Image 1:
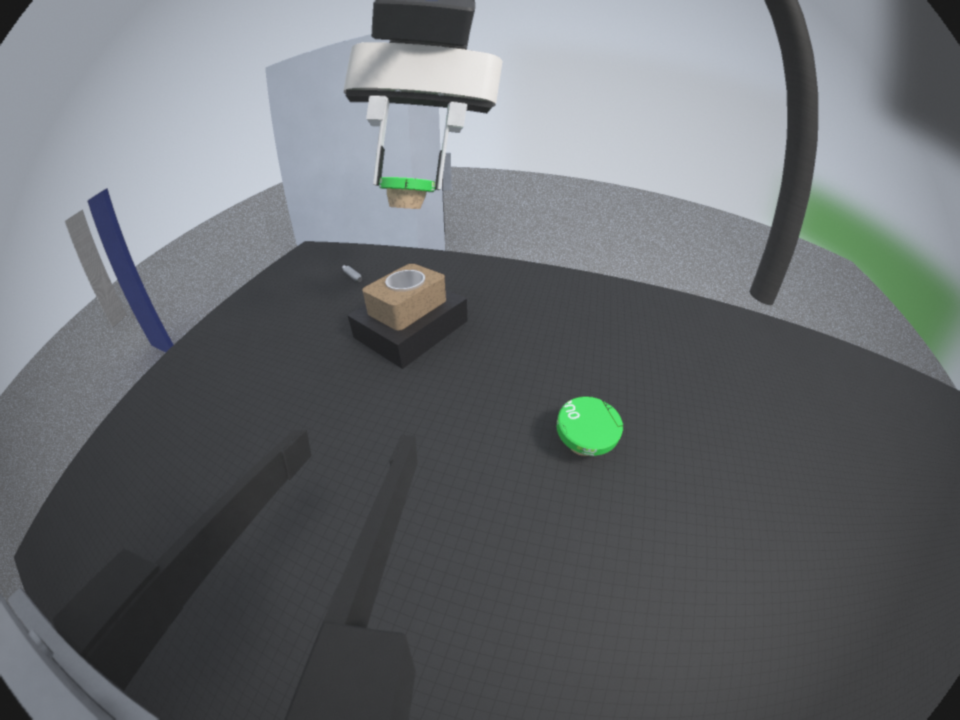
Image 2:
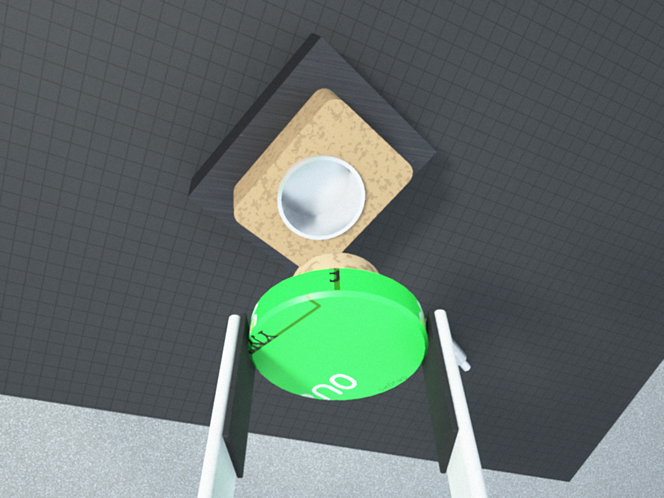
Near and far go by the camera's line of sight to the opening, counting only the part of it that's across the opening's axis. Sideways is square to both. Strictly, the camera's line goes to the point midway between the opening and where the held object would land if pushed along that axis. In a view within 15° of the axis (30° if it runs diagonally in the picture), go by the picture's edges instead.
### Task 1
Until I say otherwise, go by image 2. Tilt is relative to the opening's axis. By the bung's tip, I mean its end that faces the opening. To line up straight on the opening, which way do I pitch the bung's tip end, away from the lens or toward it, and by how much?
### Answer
Away from the lens, 12.6°
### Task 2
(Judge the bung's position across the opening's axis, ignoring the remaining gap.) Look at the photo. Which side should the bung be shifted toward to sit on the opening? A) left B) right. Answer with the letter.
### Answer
B
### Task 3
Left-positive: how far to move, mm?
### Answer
-6.4 mm
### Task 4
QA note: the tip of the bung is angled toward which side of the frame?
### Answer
Right
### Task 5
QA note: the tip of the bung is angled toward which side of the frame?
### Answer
Right
